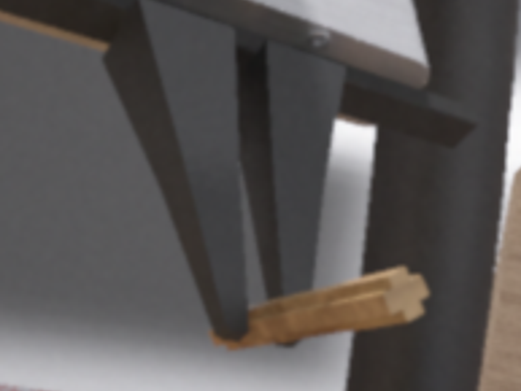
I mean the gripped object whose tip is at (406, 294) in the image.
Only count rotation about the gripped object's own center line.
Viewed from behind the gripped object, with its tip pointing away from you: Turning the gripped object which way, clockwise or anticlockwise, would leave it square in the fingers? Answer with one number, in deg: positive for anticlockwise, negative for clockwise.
31
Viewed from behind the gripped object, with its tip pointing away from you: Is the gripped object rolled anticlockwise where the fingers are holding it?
No
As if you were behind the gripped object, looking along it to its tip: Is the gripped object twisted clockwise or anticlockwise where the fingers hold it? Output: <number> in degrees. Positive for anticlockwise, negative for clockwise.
-31
